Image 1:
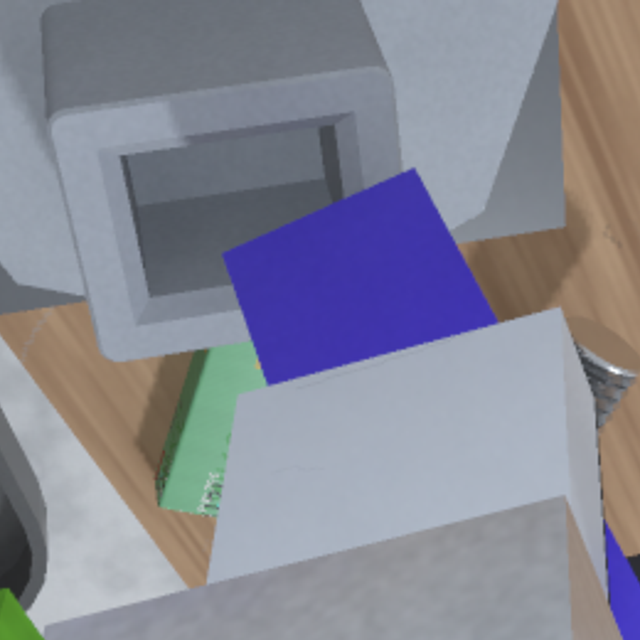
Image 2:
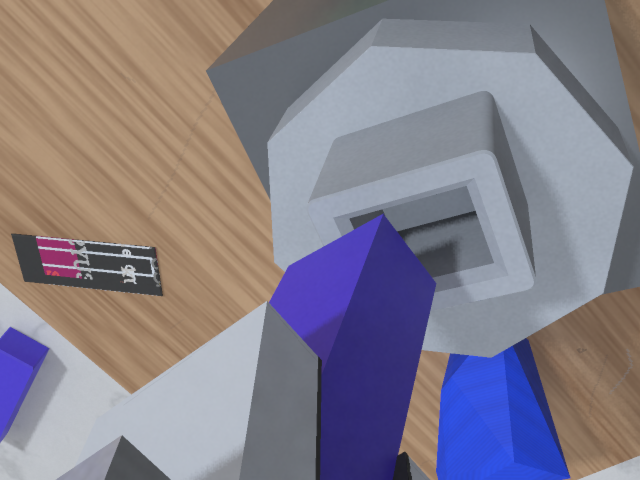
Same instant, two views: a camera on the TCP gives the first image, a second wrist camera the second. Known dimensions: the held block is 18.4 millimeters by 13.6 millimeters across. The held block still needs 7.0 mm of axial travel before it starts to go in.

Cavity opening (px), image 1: [242, 221]
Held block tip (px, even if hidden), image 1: [344, 267]
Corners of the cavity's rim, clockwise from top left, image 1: [120, 164], [337, 132], [355, 275], [150, 307]
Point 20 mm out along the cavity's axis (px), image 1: [268, 334]
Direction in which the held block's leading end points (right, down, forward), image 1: [-0.30, -0.63, 0.72]
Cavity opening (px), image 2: [420, 246]
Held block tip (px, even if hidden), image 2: [361, 271]
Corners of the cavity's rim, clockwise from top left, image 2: [347, 224], [466, 191], [494, 269], [379, 296]
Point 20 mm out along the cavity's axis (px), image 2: [410, 325]
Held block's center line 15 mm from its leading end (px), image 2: [338, 332]
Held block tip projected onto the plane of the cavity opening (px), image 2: [367, 247]
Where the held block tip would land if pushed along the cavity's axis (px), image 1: [333, 230]
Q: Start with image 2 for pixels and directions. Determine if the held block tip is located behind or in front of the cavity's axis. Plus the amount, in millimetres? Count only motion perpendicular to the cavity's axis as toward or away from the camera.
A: 1.9 mm behind
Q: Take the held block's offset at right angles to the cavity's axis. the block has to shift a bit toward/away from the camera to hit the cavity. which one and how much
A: toward, 1.9 mm
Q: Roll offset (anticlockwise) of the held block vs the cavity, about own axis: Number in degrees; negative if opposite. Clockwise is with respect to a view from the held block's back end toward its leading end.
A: 15
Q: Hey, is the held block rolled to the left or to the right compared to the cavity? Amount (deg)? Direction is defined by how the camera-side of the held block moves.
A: 15 degrees left
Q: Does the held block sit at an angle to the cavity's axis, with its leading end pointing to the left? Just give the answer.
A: No
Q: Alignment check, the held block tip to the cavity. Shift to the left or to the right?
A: Right
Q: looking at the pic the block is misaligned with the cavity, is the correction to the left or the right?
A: to the right
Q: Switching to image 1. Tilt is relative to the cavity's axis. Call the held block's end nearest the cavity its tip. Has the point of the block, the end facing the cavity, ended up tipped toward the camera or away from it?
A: Toward the camera
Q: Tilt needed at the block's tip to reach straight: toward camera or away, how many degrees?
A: Away, 2°
